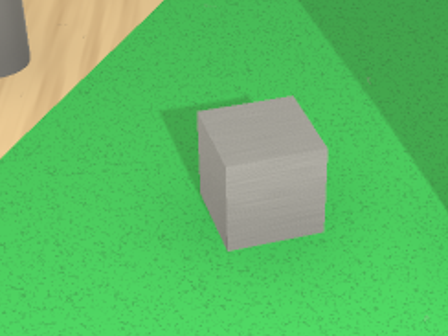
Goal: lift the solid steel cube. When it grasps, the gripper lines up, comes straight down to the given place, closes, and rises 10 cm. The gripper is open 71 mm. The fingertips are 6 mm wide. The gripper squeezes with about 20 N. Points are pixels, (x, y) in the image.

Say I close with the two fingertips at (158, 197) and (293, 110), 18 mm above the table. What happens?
It slips out as the fingers close.
